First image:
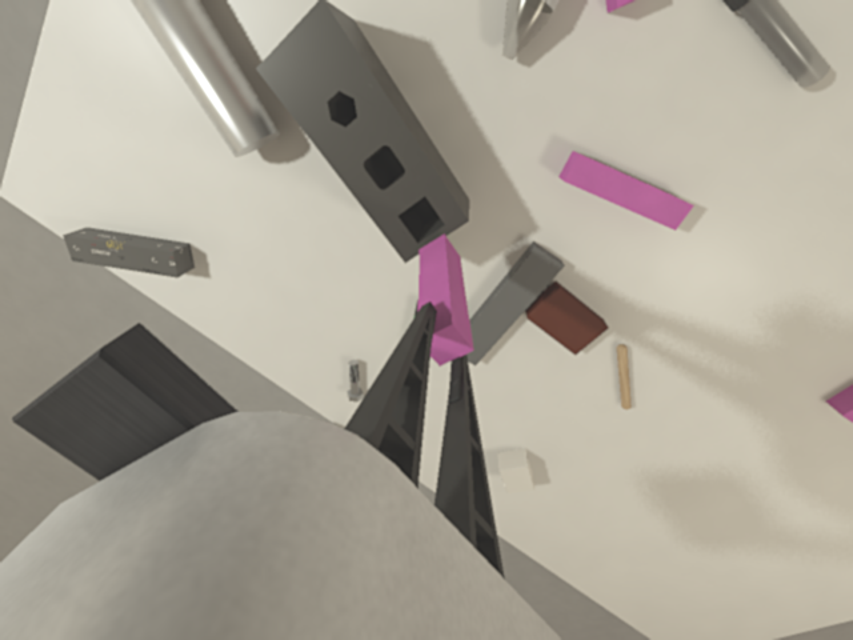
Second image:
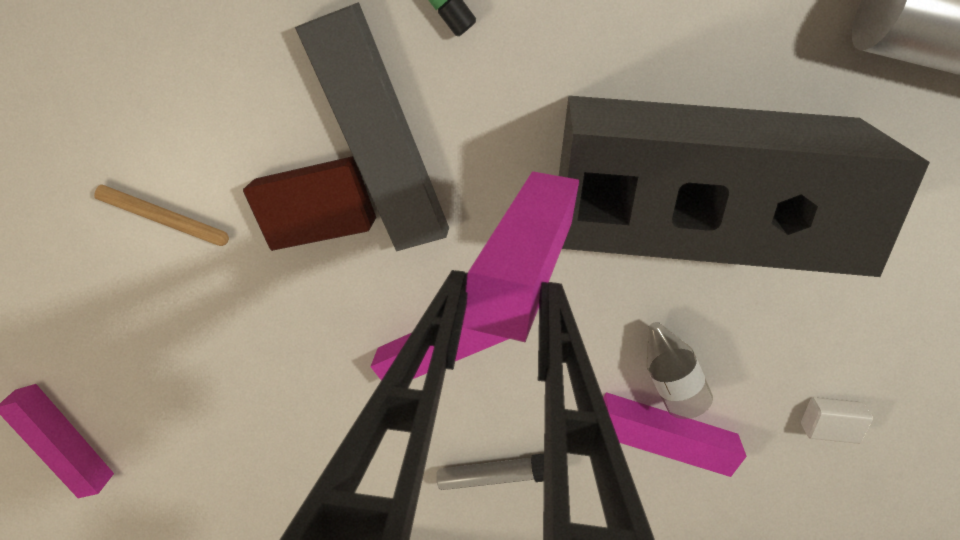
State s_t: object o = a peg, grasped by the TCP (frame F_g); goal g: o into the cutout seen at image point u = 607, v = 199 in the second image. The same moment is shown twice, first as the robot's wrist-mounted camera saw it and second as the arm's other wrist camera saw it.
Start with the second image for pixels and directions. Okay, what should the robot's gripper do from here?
Tilt the peg's rear end 10° right and 3° to the far side, pivoting on its tip. Roll it 2° counterclockwise, as seen from its rear end. Shift the peg 18 mm right and 5 mm to the far side. Then guide it straight in.
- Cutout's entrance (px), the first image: (421, 220)
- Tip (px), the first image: (440, 253)
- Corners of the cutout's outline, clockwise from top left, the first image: (397, 216), (425, 195), (445, 225), (417, 243)
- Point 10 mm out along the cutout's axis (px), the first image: (419, 225)
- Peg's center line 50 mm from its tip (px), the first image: (443, 309)
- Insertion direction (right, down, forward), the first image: [0.10, -0.50, 0.86]
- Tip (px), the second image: (552, 197)
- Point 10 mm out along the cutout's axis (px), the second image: (609, 211)
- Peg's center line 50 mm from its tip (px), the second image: (519, 263)
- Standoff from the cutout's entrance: 5 mm
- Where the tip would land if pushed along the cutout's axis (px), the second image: (552, 192)
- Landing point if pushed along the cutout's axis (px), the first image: (440, 250)

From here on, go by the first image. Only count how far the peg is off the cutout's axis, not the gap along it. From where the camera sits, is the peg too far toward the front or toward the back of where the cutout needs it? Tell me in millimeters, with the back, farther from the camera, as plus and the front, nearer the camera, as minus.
+12 mm

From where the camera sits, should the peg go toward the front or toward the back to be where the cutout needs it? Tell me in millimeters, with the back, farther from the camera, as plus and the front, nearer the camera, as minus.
-12 mm
